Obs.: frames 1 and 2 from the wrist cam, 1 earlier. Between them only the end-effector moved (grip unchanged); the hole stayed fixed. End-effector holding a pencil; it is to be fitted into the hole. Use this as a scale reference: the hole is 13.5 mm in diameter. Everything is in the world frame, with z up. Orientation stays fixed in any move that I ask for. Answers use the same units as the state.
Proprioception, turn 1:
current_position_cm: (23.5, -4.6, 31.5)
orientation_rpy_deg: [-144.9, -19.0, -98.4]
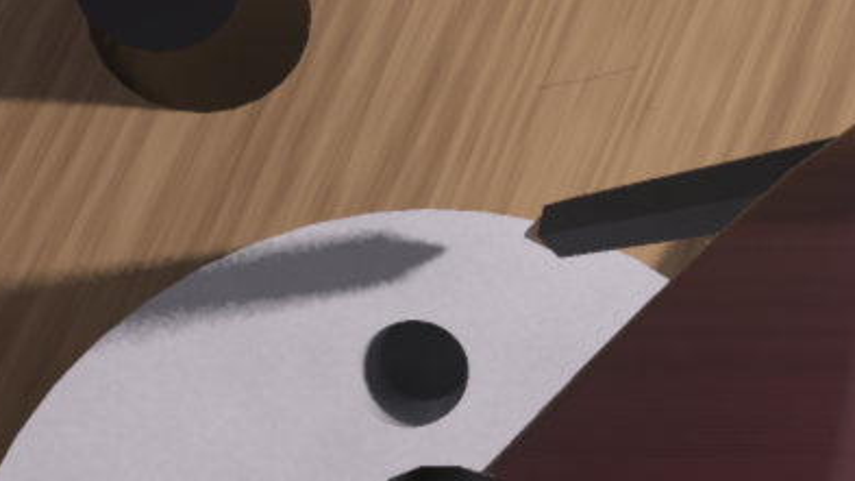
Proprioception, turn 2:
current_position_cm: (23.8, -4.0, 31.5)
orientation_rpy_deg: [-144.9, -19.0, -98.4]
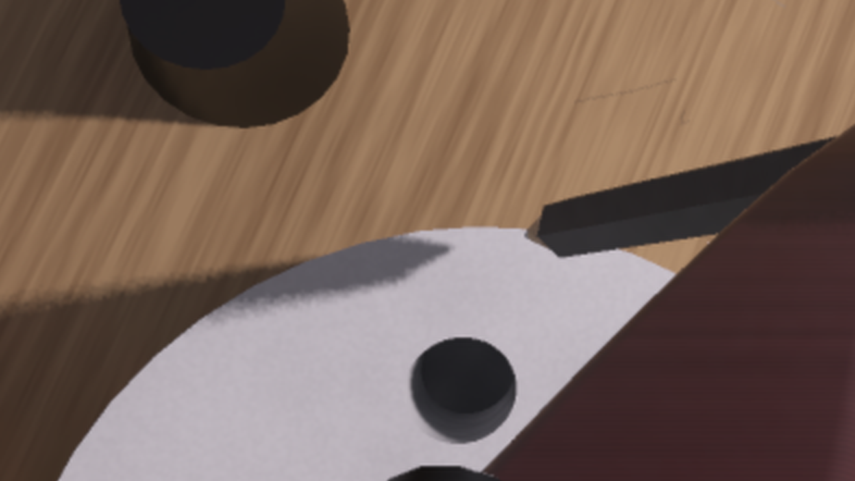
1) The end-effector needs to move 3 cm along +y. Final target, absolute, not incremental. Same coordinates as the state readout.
(23.8, -1.0, 31.5)

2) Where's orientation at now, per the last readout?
[-144.9, -19.0, -98.4]
